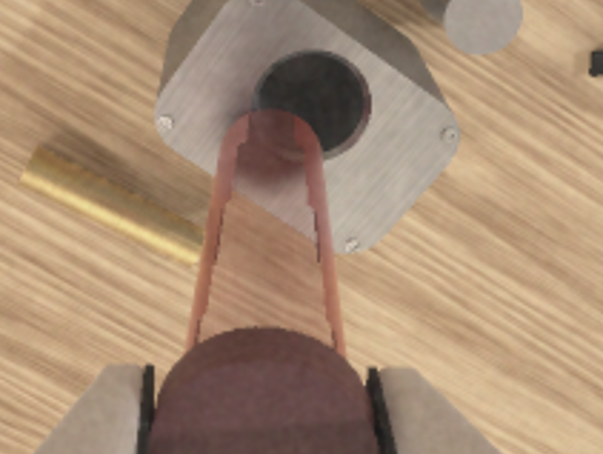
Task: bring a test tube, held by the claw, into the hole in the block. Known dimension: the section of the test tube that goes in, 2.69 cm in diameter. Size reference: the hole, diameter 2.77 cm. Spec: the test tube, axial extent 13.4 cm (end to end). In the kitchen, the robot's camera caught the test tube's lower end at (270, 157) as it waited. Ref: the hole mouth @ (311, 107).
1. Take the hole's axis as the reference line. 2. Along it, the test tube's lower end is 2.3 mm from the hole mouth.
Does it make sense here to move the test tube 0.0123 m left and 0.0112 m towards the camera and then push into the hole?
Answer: Not yet. That move goes the wrong way. Tilt the test tube's tail end 5.1° away from the camera, pivoting on its leading end. Shift the test tube 0.0123 m right and 0.0112 m towards the camera. Then slide it straight in.
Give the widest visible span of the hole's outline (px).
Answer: 108
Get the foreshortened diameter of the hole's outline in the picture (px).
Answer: 100
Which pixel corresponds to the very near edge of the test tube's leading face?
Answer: (263, 113)
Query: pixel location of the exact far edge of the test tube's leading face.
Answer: (276, 200)
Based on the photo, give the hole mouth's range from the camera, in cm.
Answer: 26.4 cm
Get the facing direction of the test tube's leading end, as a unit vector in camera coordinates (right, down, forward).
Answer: [0.06, -0.36, 0.93]
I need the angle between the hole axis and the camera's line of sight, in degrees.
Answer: 20.9
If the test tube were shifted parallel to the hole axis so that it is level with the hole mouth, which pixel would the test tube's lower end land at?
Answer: (269, 154)
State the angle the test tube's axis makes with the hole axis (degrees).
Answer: 5.4
